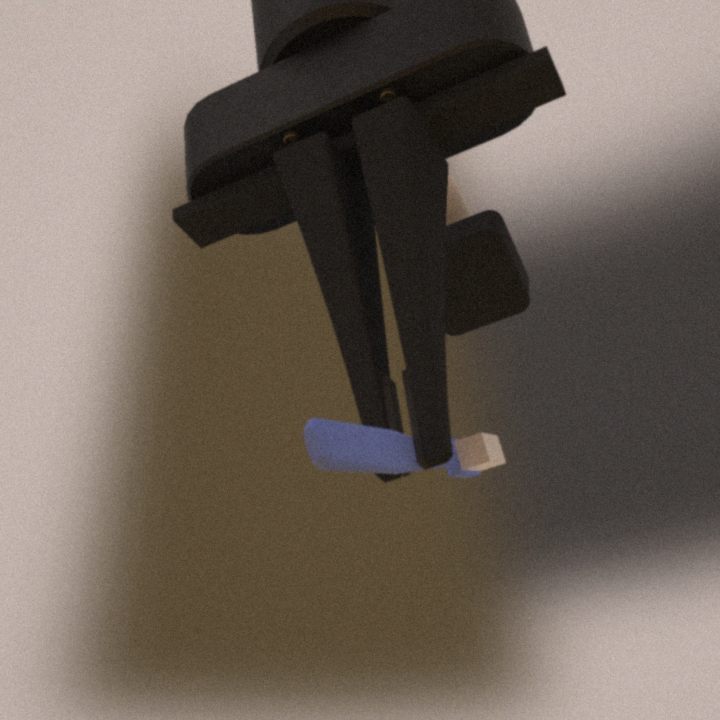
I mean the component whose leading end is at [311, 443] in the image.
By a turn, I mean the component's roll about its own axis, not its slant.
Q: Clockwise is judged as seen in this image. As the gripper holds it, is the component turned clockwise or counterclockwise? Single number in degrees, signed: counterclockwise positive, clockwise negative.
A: 0
